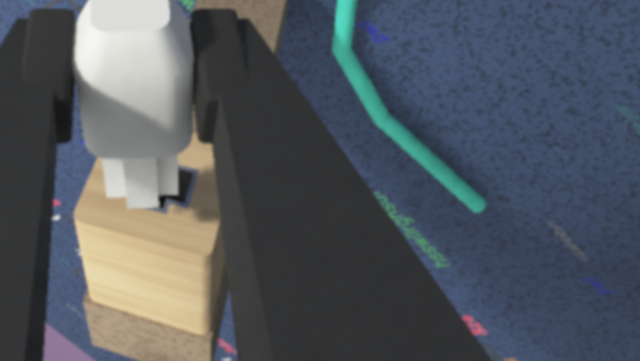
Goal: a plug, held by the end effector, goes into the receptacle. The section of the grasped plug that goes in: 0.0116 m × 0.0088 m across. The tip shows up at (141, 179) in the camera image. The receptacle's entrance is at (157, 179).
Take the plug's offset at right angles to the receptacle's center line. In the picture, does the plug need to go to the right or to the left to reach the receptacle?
It needs to go to the right.

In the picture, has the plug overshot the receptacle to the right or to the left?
It has overshot to the left.

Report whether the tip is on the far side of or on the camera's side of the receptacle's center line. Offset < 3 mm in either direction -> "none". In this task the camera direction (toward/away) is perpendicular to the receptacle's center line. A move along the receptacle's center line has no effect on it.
camera's side

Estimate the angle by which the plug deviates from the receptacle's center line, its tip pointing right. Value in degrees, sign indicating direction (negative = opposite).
0

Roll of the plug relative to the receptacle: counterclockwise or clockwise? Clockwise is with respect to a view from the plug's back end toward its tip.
counterclockwise
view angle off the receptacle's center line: 35°
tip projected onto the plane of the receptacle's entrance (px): (144, 213)
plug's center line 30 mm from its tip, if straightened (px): (131, 48)
